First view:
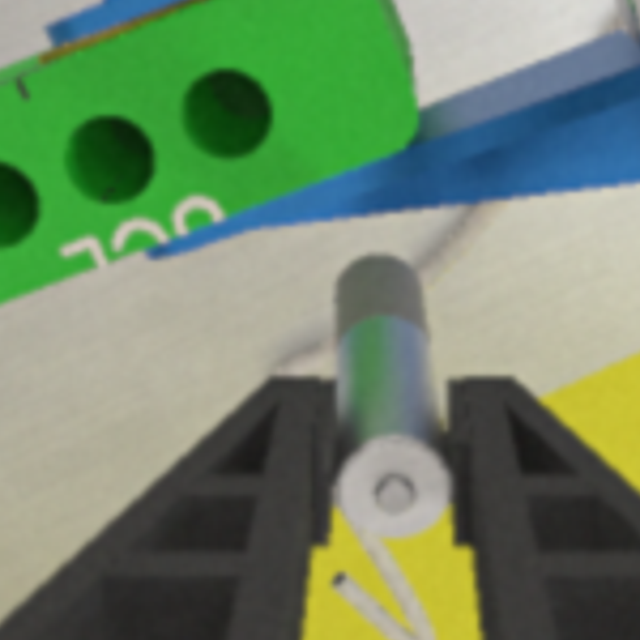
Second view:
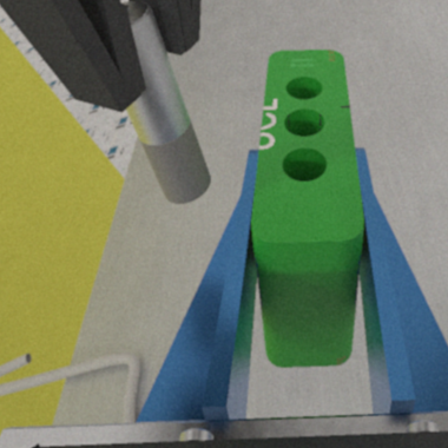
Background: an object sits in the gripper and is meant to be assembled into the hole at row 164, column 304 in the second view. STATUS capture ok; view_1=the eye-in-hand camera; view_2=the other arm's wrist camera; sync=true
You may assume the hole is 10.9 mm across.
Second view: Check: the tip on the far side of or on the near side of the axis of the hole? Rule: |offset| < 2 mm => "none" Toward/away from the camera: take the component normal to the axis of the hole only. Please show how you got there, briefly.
Tip at (188, 185), hole at (304, 164)
Gap along the axis ≈ 3.3 mm
Pushed straight in, it lands at (190, 195)
Its miss has a component of 13.9 px to the near side
Scale that way ≈ 3.28 px/mm
Offset = 13.9 / 3.28 = 4.2 mm
So: near side
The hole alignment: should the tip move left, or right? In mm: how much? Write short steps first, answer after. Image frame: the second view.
Tip at (188, 185), hole at (304, 164)
Gap along the axis ≈ 3.3 mm
Pushed straight in, it lands at (190, 195)
Its miss has a component of 117.2 px left
Scale that way ≈ 4.34 px/mm
Offset = 117.2 / 4.34 = 27.0 mm
So: 27.0 mm right
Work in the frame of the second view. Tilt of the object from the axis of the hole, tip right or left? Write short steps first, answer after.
Tip at (188, 185)
30 mm back along its center line: (145, 78)
If it were straight, that would be at (165, 77)
The difference has a component of 20.4 px left
At about 5.57 px/mm, that's 20.4 / 5.57 = 3.7 mm
Its rear end leans asin(3.7 / 30) = 7° that way, so its tip points right
So: right
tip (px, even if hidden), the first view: (378, 293)
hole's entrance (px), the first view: (226, 114)
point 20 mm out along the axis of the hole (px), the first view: (205, 147)
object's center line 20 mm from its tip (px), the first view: (384, 369)
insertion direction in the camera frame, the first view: [0.00, -0.22, 0.98]
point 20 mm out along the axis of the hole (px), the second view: (303, 100)
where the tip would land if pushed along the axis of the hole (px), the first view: (378, 285)
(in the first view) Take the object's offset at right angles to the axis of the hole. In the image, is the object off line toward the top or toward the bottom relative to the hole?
Toward the bottom
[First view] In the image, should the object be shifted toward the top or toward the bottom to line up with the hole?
Toward the top
